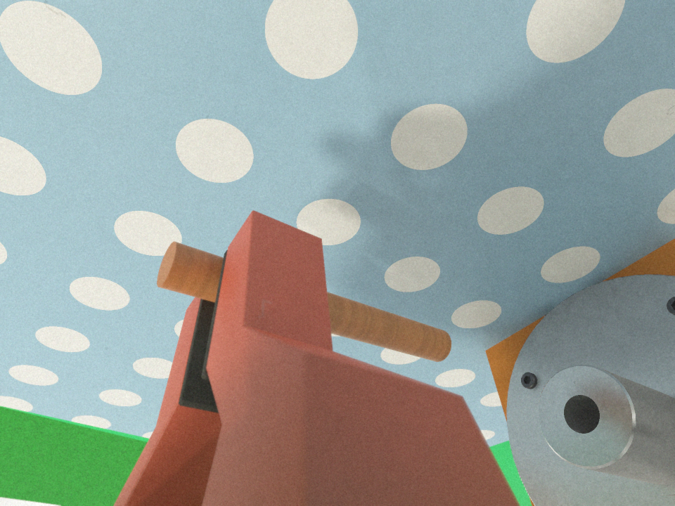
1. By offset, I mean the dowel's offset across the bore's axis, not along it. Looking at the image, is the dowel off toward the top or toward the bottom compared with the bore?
It's off toward the top of the image.
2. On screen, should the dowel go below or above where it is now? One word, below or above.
below
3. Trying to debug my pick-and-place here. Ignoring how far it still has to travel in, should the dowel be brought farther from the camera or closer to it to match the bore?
Closer
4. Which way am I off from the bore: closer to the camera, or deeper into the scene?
Deeper into the scene.
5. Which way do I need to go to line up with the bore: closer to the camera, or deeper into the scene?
Closer to the camera.
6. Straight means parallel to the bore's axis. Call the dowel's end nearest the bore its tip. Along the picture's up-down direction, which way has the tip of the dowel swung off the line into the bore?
Upward
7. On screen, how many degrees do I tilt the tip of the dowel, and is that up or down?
2°, down
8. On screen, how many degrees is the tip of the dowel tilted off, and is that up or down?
2°, up
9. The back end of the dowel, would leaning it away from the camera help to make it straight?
Yes
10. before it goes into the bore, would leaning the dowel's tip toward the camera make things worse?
no
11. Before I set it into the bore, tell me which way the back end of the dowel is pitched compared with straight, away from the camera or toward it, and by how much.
Toward the camera by 7°
